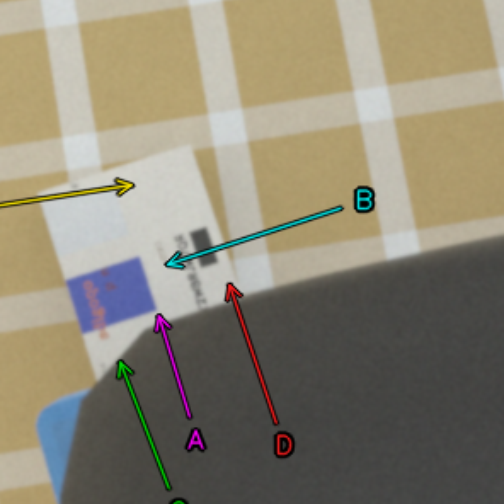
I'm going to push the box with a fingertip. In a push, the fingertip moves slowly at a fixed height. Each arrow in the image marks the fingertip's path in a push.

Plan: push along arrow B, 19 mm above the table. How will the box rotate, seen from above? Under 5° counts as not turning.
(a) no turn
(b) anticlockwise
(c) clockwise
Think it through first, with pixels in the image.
The push goes from [340, 208] to [167, 264].
In the image, it goes mostly left.
The center of mass is at [147, 272].
The push's line passes through the center of mass.
Pushing left, through the center of mass, slides it with almost no turn.
Answer: a
